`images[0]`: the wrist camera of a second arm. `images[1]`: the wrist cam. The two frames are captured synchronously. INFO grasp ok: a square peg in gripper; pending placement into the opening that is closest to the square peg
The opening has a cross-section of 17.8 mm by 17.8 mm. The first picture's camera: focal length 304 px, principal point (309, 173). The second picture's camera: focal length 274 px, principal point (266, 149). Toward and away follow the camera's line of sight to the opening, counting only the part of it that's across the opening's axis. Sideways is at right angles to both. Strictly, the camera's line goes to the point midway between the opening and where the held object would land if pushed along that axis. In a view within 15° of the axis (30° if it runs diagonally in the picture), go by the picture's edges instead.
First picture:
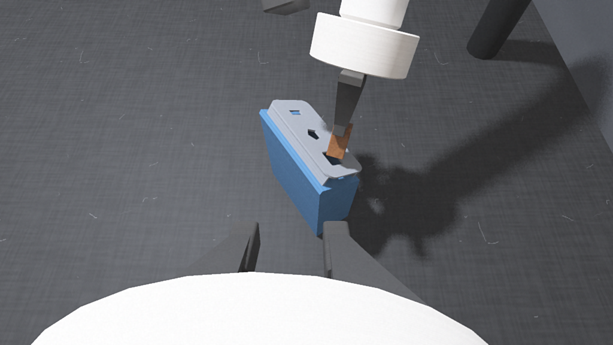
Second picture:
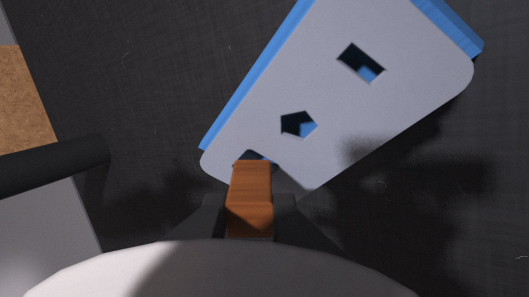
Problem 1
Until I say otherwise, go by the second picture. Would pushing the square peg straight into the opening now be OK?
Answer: Not yet. Swing the square peg's tail end 5° to the left and 20° away from the viewer, pivoting on its tip. Roll it 34° clockwise, as seen from its tail end. Then guide it straight in.
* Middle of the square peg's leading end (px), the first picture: (335, 153)
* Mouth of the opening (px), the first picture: (332, 157)
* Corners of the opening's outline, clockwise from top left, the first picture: (321, 152), (333, 150), (343, 163), (332, 165)
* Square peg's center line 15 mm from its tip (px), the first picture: (339, 140)
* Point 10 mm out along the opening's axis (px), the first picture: (338, 150)
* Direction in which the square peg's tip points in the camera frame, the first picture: [-0.21, 0.86, 0.46]
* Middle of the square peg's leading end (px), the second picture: (253, 175)
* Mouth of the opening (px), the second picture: (255, 167)
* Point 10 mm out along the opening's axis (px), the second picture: (251, 183)
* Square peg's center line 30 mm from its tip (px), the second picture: (249, 218)
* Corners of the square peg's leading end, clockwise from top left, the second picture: (234, 159), (271, 159), (271, 190), (236, 190)
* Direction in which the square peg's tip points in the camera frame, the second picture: [0.00, -0.45, 0.89]
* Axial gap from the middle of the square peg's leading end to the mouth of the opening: 5 mm
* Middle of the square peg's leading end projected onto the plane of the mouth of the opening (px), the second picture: (255, 167)
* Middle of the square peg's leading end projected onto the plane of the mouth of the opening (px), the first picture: (332, 157)
